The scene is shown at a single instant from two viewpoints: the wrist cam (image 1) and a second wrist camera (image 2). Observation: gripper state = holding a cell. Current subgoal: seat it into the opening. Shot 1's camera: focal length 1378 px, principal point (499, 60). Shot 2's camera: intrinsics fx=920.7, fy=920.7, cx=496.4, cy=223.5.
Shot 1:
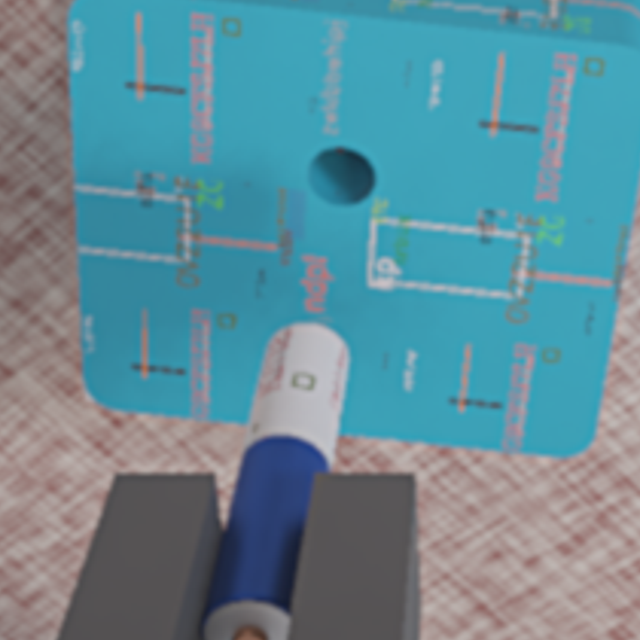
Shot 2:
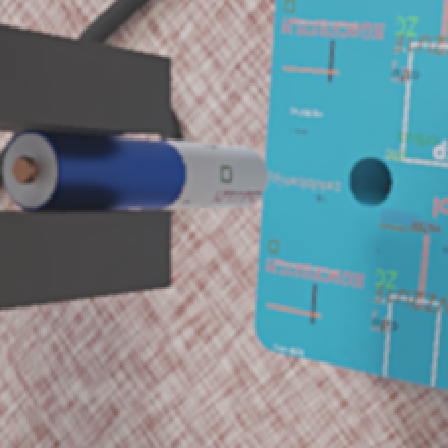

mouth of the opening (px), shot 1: (341, 176)
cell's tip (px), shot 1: (307, 355)
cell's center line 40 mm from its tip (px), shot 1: (257, 604)
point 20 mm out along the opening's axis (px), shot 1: (322, 249)
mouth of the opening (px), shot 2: (370, 181)
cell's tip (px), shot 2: (243, 176)
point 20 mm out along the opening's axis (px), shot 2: (319, 183)
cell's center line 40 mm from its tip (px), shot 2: (55, 171)
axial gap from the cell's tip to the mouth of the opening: 44 mm
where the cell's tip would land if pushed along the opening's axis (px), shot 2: (370, 173)
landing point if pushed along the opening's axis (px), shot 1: (353, 177)
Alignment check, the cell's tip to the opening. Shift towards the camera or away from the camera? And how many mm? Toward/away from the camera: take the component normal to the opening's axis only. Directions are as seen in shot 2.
0 mm
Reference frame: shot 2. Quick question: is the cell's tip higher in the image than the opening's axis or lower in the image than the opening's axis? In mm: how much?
higher, 2 mm
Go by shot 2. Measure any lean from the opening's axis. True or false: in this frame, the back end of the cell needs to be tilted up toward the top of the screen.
False
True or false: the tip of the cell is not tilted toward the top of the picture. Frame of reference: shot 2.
True
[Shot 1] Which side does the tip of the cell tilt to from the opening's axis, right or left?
left
